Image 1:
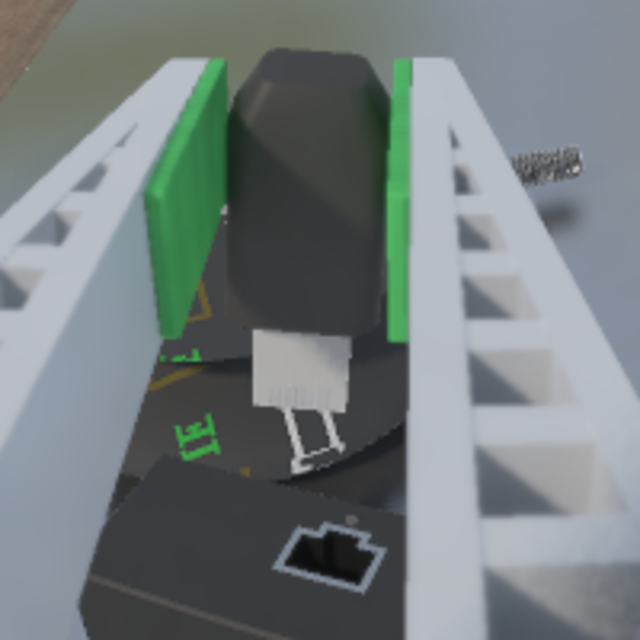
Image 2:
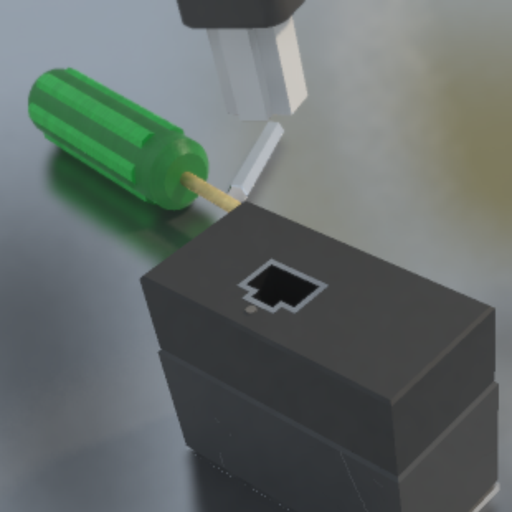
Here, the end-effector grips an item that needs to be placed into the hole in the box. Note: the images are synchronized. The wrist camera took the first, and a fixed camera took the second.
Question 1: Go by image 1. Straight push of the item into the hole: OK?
No. Swing the item's rear end 5.2 deg left and 4.6 deg farther from the camera, pivoting on its tip. Roll it 19.1 deg clockwise, as seen from its rear end. Move the item 2 mm right and 3 mm farther from the camera. Then guide it straight in.

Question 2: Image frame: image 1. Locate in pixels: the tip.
(301, 392)

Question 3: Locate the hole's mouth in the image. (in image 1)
(330, 559)

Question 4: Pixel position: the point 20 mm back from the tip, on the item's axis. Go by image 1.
(305, 267)

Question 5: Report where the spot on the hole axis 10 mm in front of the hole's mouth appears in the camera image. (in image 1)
(325, 512)

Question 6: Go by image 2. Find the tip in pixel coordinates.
(267, 106)

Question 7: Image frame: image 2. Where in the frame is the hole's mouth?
(282, 285)

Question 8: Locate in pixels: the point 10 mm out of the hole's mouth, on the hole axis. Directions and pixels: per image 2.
(274, 240)

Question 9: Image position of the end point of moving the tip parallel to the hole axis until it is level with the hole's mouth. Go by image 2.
(296, 276)

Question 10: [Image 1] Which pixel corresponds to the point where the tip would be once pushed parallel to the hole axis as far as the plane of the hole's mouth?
(319, 574)

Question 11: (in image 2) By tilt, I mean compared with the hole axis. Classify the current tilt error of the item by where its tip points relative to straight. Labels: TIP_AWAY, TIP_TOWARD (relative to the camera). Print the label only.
TIP_TOWARD

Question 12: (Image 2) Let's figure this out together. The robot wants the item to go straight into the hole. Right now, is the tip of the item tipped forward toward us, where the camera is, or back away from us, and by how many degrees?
Forward toward us, 6.1 degrees.
